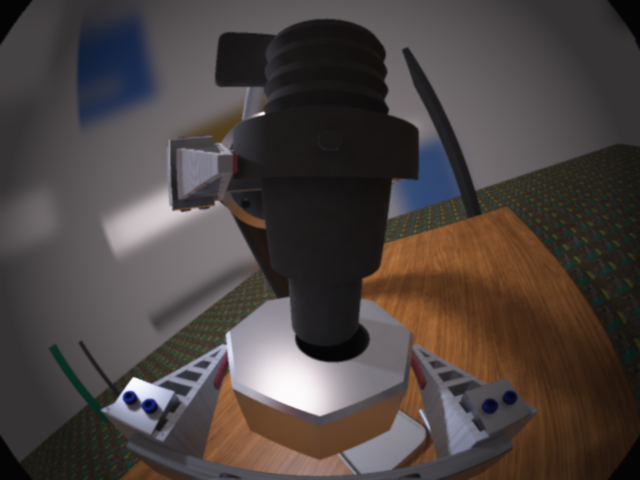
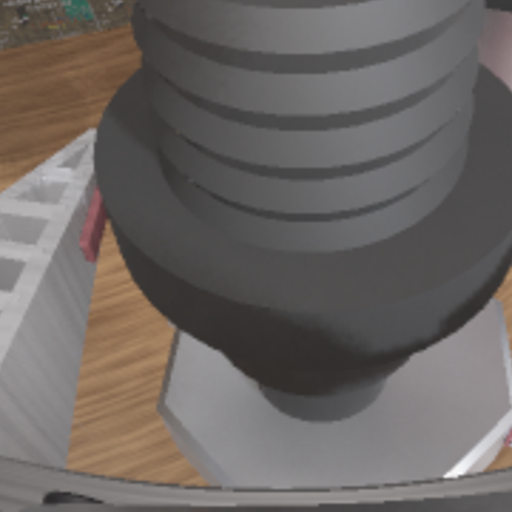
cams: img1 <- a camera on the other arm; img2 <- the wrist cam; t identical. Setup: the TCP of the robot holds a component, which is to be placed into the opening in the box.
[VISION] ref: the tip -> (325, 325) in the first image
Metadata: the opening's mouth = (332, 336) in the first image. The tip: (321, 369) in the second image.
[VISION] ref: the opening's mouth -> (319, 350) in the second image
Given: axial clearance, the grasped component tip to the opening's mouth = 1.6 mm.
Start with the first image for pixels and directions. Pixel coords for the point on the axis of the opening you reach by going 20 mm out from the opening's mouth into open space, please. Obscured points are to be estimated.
(334, 288)
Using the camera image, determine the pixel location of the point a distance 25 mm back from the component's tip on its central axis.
(325, 264)
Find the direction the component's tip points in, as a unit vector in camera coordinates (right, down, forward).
[0.00, 0.96, 0.27]
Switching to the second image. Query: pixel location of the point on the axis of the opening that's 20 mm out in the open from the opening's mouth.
(317, 301)
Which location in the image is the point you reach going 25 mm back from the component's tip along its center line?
(319, 307)
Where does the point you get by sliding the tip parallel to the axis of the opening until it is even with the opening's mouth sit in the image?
(321, 372)
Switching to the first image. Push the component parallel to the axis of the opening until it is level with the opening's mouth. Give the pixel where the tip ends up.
(324, 328)
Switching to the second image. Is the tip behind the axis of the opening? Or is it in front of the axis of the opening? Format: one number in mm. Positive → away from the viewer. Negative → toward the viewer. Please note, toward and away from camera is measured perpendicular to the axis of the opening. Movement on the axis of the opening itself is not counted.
-5.4
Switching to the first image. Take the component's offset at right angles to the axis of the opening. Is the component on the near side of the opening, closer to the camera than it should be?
No
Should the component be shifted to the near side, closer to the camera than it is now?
Yes
